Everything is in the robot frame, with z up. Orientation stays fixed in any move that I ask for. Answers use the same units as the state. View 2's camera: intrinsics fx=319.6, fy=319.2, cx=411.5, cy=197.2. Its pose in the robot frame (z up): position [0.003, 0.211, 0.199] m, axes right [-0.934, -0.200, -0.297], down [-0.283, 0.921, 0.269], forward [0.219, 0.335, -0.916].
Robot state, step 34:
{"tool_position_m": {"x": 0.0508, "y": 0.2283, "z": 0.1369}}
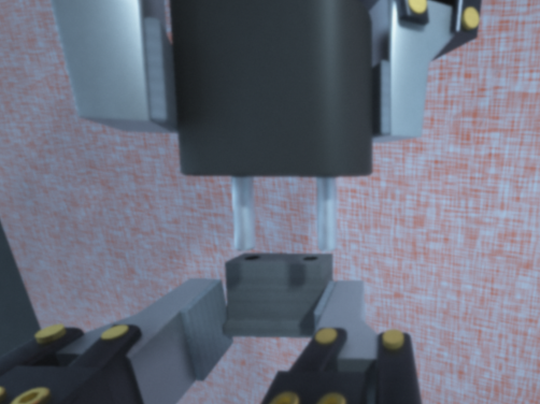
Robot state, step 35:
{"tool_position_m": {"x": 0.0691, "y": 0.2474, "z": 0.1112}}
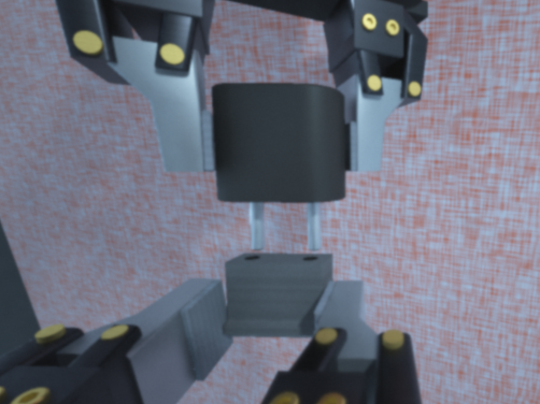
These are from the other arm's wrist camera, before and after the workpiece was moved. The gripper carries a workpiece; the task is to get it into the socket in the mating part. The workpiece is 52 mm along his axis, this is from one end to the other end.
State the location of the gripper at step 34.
{"x": 0.0508, "y": 0.2283, "z": 0.1369}

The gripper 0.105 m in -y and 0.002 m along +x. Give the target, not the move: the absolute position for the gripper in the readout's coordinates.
{"x": 0.0711, "y": 0.1424, "z": 0.1112}
